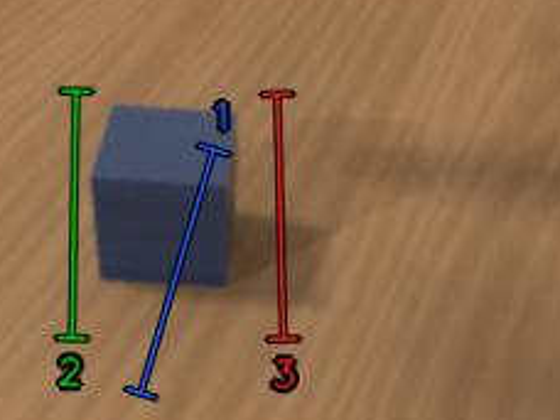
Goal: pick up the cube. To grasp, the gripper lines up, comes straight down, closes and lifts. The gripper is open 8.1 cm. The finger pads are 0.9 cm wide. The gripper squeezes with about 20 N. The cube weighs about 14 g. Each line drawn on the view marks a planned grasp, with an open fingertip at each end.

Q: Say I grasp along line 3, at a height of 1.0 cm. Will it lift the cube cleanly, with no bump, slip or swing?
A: No.
